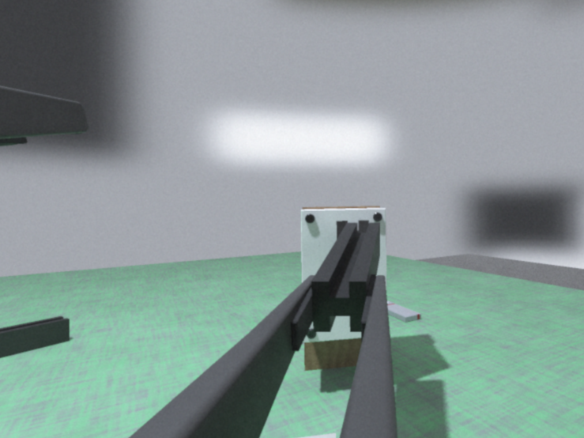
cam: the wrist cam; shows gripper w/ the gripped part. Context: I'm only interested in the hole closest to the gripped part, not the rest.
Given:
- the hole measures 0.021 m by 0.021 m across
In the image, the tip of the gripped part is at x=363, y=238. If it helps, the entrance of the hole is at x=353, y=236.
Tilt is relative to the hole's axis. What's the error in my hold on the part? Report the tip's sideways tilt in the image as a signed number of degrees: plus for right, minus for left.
11°

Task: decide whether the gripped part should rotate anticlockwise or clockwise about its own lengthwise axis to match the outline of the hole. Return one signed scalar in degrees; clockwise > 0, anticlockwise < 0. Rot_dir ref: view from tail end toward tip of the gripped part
0

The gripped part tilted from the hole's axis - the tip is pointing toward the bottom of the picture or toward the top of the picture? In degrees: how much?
11° up

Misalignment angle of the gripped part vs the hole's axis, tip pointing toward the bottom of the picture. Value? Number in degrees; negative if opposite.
-11

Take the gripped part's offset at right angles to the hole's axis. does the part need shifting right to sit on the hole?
no

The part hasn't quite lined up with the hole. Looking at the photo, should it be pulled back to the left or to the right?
It should be pulled back to the left.

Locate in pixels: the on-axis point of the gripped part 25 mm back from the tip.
x=359, y=250

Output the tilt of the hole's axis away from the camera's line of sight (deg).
6

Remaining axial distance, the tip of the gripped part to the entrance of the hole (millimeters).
Unclear when looking along the axis: probably 0 to 25 mm. A look from the side would settle it.

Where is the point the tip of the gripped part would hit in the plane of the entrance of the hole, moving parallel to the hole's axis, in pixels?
x=362, y=237

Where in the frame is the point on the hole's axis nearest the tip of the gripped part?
x=354, y=237

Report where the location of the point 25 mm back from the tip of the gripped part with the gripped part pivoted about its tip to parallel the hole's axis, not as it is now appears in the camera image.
x=367, y=242
